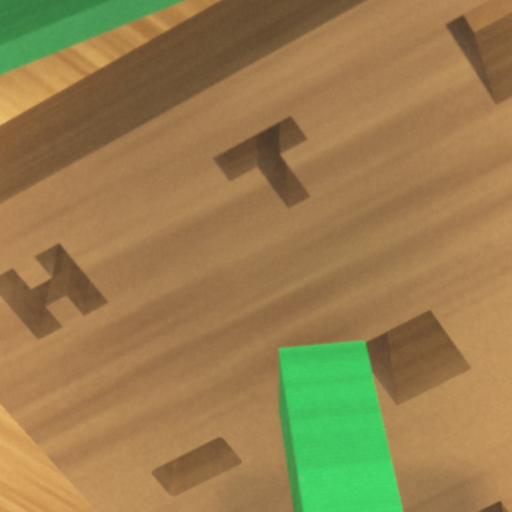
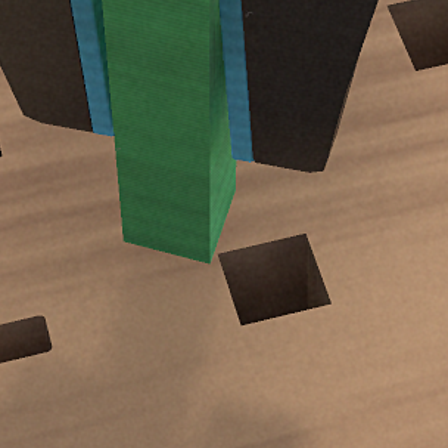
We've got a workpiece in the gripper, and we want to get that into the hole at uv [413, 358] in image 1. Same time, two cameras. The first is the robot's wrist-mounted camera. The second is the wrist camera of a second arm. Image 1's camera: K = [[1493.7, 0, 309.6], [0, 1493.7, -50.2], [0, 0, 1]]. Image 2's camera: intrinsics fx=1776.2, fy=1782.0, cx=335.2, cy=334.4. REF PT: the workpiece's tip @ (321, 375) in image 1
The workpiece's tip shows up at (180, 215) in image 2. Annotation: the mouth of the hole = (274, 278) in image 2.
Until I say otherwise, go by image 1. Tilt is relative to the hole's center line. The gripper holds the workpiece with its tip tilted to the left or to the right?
The tip is tilted to the left.

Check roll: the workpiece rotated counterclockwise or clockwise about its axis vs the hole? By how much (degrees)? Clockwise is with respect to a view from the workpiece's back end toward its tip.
Clockwise, 31°

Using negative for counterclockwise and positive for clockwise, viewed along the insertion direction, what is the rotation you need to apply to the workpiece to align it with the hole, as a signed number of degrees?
-31°

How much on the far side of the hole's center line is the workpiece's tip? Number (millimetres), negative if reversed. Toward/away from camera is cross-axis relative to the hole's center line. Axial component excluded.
-2.7

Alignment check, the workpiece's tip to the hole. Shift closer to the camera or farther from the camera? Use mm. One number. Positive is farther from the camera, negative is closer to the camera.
2.7

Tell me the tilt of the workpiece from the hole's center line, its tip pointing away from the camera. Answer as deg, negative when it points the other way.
-7

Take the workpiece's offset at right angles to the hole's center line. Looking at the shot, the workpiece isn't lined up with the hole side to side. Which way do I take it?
Right

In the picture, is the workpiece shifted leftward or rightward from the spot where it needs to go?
It's shifted leftward.

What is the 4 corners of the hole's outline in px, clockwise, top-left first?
(354, 348), (430, 309), (472, 368), (397, 405)

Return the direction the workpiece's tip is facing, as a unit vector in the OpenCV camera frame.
[-0.13, -0.50, 0.85]

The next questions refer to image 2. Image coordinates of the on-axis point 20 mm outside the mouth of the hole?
(266, 129)

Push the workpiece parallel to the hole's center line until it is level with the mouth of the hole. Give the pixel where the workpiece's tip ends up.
(183, 244)

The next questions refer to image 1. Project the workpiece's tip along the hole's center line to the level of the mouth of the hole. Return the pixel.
(319, 346)

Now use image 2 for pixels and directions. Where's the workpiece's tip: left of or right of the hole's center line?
Left

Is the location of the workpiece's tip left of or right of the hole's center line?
Left

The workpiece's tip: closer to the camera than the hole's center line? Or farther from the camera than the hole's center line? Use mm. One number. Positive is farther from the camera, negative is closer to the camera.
4.8
